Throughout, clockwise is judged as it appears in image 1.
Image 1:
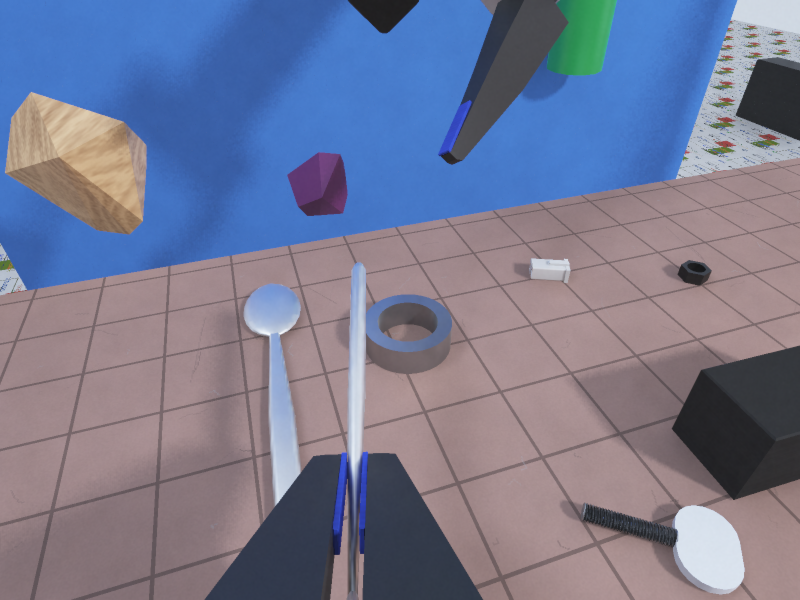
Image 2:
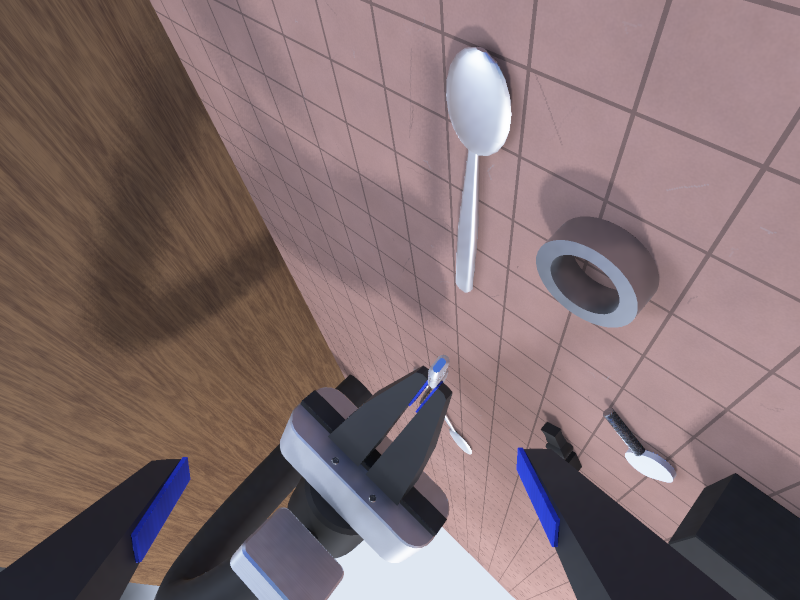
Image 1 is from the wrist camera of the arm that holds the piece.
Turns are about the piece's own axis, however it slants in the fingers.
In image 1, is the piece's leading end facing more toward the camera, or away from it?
away
